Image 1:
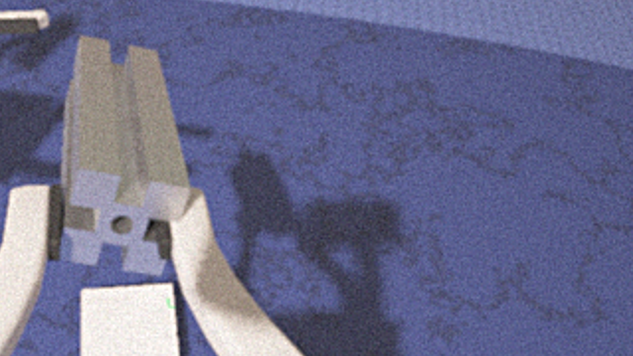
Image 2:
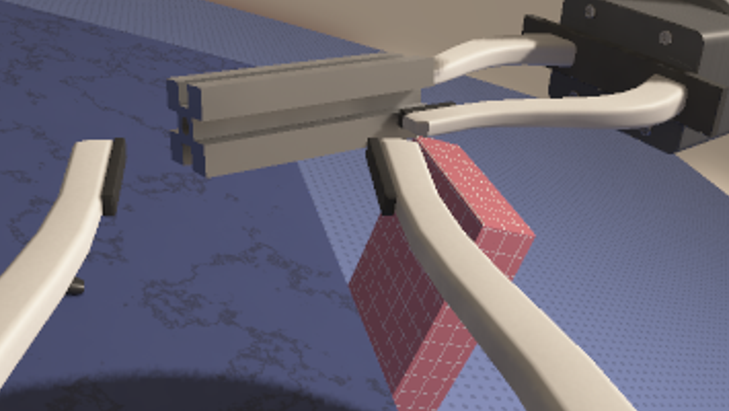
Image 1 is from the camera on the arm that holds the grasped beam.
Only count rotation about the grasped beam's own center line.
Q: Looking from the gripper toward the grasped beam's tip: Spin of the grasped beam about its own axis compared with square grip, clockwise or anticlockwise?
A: Clockwise
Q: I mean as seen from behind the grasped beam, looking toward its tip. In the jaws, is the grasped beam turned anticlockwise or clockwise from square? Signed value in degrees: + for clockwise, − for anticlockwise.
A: 12
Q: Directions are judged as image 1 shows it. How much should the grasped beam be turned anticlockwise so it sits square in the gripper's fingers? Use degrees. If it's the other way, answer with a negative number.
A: 12
